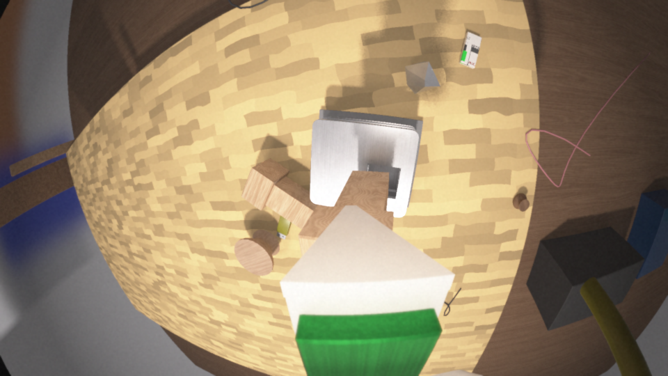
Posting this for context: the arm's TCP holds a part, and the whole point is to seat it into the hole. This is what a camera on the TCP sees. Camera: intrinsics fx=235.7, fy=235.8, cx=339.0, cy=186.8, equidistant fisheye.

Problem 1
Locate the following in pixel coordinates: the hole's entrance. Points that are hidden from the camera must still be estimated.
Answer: (381, 181)
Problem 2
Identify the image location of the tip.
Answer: (370, 188)
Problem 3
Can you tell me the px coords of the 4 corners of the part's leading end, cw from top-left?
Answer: (352, 170), (389, 172), (387, 205), (353, 202)
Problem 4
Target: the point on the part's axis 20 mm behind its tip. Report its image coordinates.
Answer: (367, 198)
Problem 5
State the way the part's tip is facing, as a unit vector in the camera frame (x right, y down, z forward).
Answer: [0.24, -0.42, 0.88]
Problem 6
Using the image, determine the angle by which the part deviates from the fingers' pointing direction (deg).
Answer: 14
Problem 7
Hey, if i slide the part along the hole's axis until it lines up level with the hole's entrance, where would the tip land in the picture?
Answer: (372, 180)
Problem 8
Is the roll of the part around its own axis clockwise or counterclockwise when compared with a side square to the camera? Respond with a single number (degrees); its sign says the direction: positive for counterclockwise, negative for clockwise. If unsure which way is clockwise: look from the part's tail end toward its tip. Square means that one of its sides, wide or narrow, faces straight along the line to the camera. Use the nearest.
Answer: 14
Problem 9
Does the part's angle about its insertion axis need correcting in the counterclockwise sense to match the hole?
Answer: No.
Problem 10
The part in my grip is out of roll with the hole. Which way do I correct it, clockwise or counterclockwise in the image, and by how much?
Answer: Clockwise, by 5°.
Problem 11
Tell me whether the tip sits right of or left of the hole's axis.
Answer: Left
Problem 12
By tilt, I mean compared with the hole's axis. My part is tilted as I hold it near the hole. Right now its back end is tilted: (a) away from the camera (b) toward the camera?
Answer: a
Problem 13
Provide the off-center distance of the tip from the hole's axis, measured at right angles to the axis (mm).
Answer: 9
